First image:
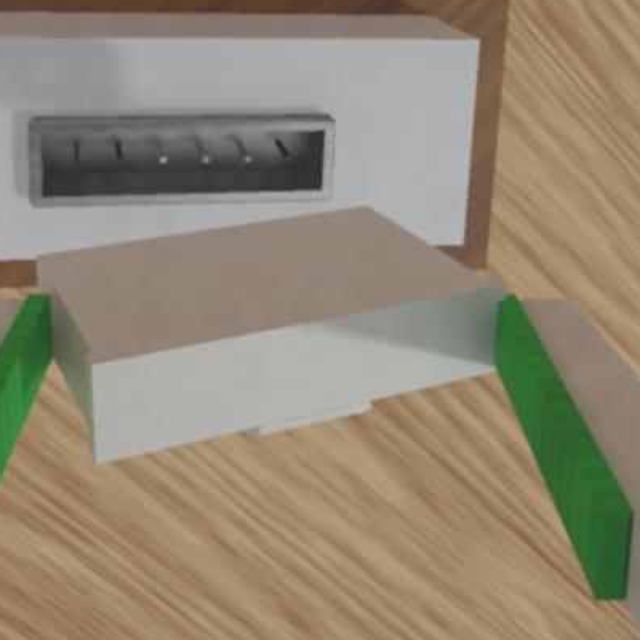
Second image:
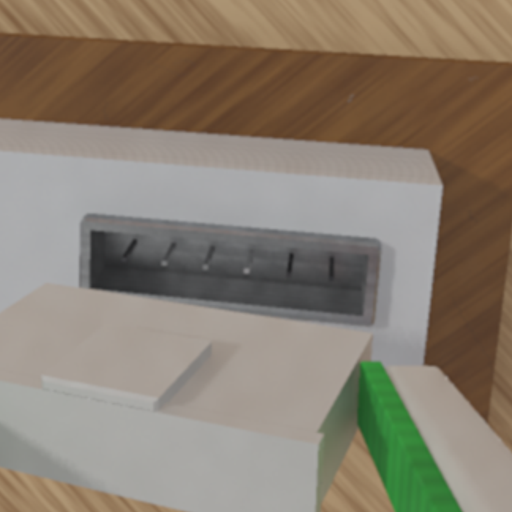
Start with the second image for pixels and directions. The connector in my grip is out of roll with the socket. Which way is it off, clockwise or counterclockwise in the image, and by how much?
Counterclockwise, by 2°.
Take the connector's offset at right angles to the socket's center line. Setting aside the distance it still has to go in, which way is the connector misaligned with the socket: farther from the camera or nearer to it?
Nearer
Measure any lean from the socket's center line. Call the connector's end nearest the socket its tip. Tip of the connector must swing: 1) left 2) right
1
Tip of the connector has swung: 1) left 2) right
2
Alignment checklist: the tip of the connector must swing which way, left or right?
left
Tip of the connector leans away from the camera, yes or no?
No
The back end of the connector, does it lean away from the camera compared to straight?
Yes
